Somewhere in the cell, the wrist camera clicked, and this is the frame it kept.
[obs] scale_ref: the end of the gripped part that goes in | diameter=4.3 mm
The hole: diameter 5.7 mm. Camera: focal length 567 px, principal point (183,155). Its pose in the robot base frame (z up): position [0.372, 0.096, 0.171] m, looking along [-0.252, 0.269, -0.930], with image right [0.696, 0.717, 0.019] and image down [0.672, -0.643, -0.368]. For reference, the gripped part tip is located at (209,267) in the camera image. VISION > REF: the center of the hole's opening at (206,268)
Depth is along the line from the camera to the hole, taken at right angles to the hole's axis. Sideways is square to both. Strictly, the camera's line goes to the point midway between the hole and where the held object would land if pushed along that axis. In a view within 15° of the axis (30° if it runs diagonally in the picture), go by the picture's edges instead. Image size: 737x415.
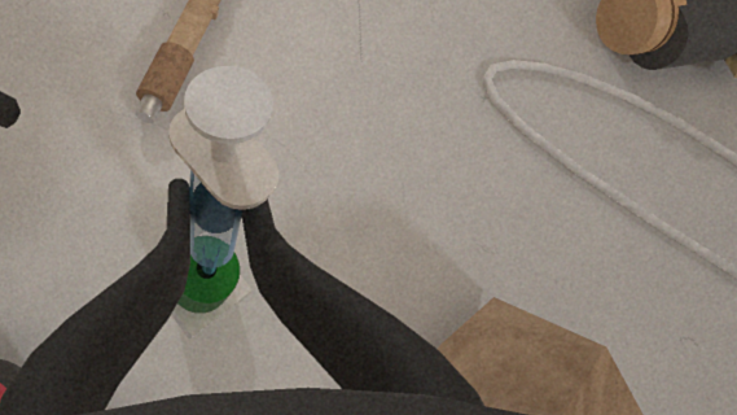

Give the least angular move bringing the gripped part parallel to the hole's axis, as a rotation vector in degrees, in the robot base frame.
[0, 8, -1]

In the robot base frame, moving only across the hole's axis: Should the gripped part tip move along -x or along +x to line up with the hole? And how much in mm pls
0.5 mm -x

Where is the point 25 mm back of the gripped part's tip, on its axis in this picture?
(213,231)

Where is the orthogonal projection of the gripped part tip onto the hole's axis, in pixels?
(207,266)

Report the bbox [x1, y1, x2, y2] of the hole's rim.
[196, 258, 216, 279]

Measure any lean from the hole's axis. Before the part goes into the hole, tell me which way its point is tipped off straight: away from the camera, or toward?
Toward

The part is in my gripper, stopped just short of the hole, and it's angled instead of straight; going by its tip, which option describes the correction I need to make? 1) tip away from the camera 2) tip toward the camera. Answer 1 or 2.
1

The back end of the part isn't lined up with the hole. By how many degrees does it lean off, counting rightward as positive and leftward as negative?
-7°

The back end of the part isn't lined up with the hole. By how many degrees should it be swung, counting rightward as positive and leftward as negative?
+7°

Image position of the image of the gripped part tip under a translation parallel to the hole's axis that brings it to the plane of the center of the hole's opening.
(208,269)

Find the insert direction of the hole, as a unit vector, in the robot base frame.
[-0.01, -0.09, -1.00]

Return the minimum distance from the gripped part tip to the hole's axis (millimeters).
0.5
